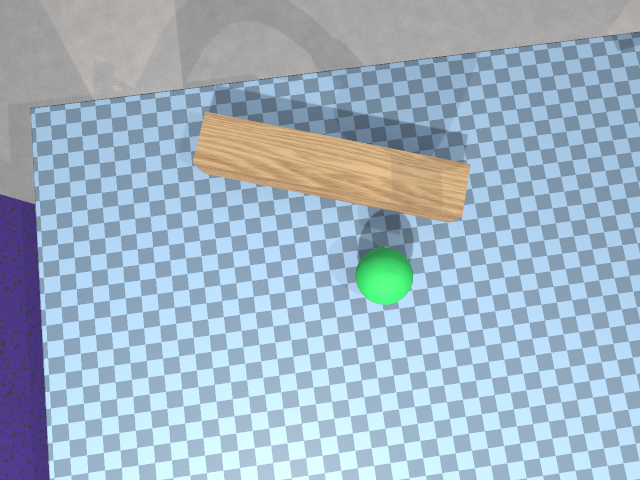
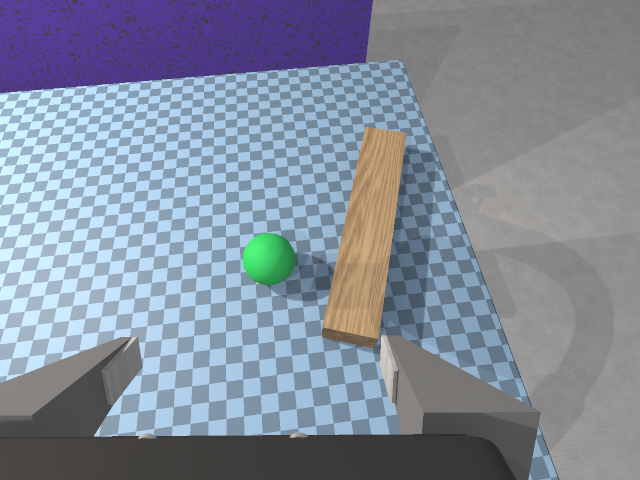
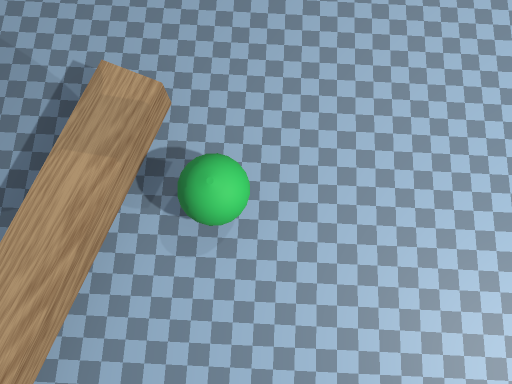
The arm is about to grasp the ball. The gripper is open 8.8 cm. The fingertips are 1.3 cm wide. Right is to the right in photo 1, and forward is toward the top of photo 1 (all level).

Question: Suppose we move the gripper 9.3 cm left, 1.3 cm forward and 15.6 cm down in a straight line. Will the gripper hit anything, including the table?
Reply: Yes.
